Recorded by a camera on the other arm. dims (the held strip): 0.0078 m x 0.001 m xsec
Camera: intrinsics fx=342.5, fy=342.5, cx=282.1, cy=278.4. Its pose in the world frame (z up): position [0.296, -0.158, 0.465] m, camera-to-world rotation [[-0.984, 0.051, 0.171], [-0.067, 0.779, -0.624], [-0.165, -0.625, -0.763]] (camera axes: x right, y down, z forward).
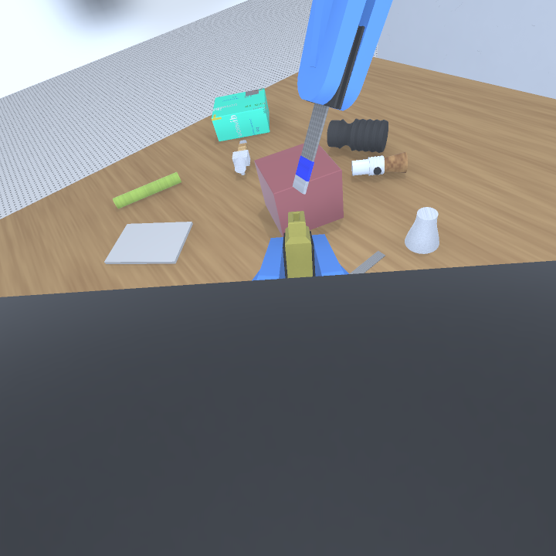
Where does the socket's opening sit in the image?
[296, 216]
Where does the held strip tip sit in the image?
[298, 190]
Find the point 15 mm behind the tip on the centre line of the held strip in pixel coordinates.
[311, 141]
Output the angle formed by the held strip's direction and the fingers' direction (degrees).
0
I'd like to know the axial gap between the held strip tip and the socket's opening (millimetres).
10
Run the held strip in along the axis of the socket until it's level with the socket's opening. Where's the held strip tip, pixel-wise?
[300, 219]
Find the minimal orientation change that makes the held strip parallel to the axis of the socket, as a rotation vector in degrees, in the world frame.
[-3, 17, 7]
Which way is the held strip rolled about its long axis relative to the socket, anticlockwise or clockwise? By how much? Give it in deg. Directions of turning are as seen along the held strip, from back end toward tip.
25 degrees anticlockwise
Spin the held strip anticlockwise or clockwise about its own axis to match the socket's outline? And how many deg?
25 degrees clockwise
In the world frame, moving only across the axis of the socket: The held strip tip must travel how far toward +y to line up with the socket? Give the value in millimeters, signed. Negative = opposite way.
-3
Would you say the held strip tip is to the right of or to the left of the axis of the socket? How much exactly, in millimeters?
1 mm right
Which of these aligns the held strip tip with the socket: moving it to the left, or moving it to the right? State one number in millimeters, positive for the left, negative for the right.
+1
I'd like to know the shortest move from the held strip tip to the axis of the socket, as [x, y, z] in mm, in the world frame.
[1.7, -3.3, -1.3]
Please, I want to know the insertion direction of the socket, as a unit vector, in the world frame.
[0.04, 0.39, -0.92]
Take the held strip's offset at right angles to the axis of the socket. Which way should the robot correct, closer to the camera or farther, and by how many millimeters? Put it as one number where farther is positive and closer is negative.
+4 mm
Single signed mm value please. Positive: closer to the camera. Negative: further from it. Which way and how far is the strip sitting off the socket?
4
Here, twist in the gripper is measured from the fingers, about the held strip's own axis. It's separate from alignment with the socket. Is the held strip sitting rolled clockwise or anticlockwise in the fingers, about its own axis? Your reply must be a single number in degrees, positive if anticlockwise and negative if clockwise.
-4
